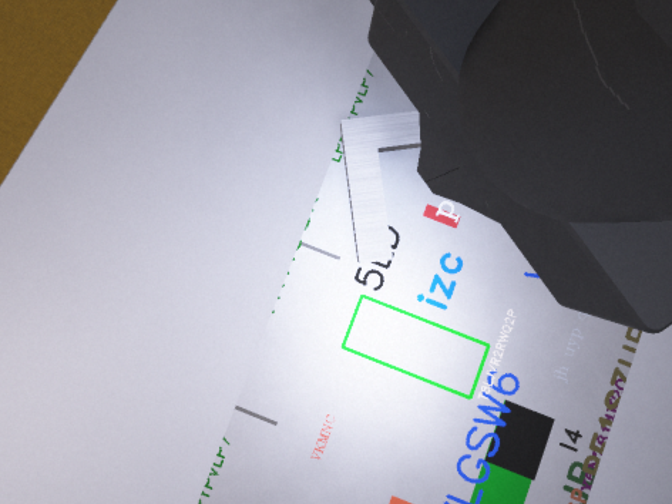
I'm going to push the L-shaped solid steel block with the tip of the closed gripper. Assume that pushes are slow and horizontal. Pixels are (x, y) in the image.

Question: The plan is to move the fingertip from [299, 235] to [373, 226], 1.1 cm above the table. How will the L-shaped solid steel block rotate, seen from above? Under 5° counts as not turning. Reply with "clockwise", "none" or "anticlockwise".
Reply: anticlockwise
